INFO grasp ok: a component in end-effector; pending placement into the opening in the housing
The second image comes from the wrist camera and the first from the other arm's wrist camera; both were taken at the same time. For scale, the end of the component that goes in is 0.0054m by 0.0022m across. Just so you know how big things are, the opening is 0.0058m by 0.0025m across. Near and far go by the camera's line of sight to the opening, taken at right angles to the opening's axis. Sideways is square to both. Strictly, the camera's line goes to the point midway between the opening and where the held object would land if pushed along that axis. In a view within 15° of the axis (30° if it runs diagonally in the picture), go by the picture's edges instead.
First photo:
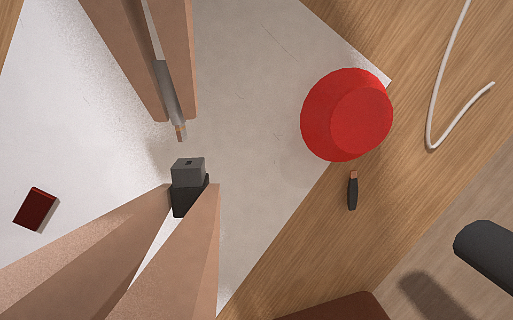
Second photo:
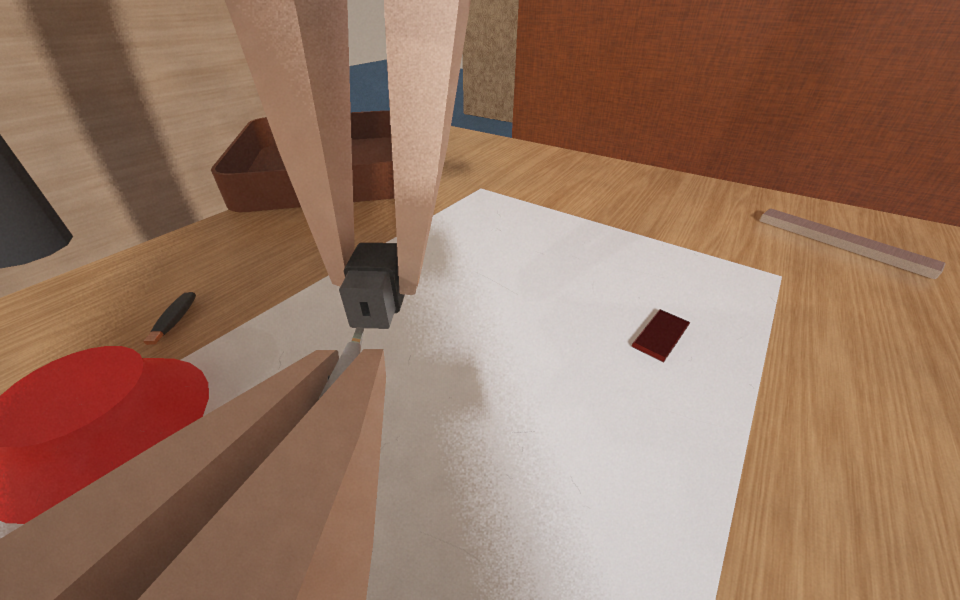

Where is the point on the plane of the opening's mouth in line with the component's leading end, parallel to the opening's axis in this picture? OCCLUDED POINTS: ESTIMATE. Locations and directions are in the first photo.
(185, 162)
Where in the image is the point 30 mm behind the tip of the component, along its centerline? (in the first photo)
(167, 70)
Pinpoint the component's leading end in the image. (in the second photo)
(359, 334)
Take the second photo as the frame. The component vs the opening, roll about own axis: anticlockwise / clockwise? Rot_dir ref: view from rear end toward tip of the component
Clockwise
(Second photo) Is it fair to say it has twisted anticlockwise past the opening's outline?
No
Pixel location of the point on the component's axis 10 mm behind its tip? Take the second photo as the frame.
(351, 357)
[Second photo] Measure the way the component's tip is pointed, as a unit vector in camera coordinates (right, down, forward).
[-0.03, -0.56, 0.83]
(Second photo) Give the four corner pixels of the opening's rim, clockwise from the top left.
(359, 302), (367, 302), (370, 316), (362, 316)
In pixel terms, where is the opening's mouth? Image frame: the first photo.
(188, 162)
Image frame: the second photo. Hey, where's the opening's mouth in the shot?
(365, 309)
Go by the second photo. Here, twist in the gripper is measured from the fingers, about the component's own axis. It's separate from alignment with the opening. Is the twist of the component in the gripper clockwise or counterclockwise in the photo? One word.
clockwise
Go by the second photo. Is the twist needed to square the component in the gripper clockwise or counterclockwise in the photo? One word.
counterclockwise
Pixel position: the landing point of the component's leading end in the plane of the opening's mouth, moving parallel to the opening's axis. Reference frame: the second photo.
(369, 309)
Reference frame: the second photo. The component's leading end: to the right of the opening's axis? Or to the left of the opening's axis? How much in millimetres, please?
Right, 1.3 mm
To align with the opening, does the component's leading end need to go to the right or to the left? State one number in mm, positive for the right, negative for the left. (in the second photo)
-1.3
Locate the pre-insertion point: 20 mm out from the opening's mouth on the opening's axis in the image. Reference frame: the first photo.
(184, 120)
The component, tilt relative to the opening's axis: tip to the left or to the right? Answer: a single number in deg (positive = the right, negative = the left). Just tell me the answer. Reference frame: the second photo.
-1.7
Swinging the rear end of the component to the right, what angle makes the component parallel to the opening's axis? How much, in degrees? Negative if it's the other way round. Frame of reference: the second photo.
-1.7
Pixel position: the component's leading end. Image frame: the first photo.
(183, 140)
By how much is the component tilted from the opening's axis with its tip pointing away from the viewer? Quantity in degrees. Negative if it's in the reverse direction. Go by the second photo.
6.8
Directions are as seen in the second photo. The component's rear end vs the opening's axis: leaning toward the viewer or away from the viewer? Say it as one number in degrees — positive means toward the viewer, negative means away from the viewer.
6.8
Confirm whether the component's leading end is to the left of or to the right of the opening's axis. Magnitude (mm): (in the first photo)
Left, 1.4 mm
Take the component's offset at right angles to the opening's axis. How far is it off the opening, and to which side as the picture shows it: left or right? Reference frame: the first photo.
1.4 mm to the left
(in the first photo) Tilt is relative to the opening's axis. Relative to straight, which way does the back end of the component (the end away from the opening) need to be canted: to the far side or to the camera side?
Far side
